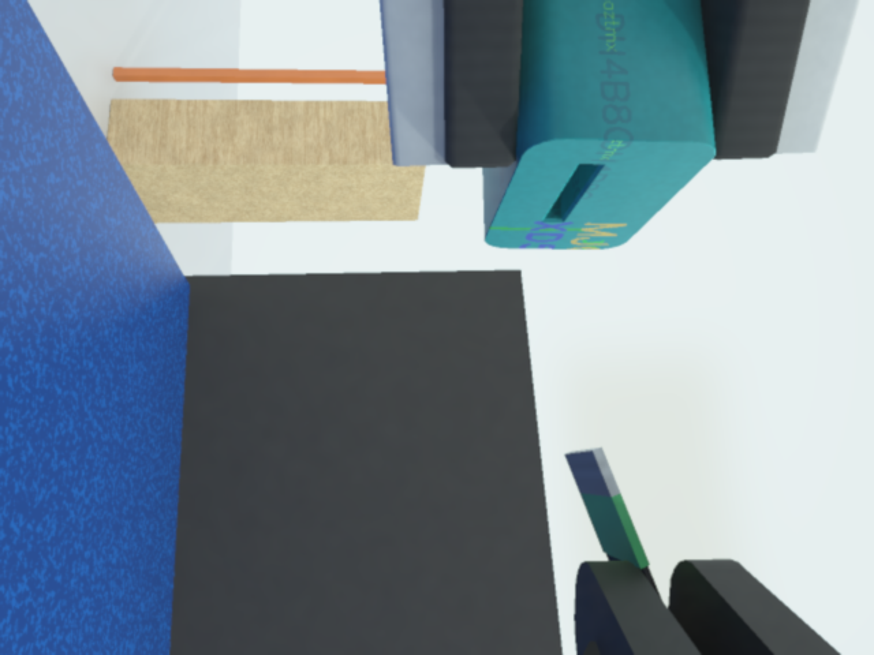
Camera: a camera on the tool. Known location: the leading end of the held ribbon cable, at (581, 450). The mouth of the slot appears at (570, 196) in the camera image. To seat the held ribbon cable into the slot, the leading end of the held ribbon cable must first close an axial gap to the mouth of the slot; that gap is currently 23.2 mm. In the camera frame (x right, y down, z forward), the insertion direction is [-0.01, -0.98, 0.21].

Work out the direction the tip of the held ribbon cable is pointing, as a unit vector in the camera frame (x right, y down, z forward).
[-0.35, -0.92, 0.17]
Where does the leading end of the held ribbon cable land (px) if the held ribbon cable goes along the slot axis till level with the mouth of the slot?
(568, 210)
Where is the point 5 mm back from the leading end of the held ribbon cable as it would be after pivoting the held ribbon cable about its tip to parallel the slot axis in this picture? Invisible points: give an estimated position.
(584, 507)
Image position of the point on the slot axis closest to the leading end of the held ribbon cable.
(584, 448)
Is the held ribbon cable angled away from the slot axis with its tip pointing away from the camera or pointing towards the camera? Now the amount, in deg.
Towards, 6°
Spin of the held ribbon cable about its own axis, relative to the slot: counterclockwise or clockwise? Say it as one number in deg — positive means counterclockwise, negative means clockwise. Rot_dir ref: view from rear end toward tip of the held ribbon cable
4
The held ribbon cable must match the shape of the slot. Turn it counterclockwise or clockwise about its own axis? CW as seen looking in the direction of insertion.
Clockwise
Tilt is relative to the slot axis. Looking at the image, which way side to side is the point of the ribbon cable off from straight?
Left
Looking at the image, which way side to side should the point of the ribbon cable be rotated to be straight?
Right
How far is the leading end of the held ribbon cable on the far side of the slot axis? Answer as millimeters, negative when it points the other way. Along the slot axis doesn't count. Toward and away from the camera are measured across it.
4
